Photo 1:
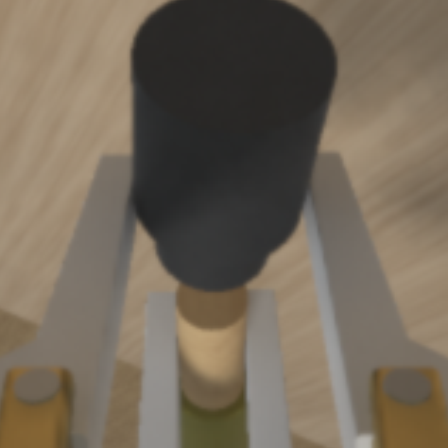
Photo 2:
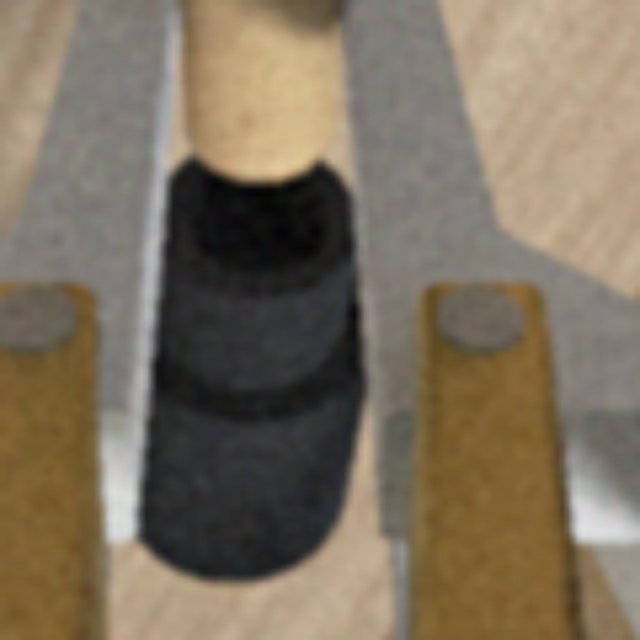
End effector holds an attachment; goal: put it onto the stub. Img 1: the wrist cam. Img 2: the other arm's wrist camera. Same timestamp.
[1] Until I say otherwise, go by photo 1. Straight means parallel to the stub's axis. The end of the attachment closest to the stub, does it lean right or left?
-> It leans left.
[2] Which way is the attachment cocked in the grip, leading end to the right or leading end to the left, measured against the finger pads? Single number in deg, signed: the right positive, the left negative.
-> -5
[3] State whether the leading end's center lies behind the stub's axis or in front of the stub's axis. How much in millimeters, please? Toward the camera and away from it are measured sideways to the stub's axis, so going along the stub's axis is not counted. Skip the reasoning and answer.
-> 2 mm behind
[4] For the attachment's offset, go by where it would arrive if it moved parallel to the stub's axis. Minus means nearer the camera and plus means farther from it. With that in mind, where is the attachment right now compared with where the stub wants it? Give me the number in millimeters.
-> +2 mm
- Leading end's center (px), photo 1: [212, 242]
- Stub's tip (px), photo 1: [211, 297]
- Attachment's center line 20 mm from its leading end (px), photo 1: [221, 166]
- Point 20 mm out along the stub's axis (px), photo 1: [211, 234]
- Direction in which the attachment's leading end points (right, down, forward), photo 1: [-0.04, 0.64, 0.77]
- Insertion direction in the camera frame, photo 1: [0.02, 0.64, 0.77]
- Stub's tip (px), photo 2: [259, 120]
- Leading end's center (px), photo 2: [257, 214]
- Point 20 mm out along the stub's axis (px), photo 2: [259, 266]
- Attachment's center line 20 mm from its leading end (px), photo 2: [244, 343]
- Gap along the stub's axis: 15 mm
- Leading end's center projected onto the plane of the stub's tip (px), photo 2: [258, 104]
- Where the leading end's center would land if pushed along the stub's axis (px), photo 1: [212, 288]
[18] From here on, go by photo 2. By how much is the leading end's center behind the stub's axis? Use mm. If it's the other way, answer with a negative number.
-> 2
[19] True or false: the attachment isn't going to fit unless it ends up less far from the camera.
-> True
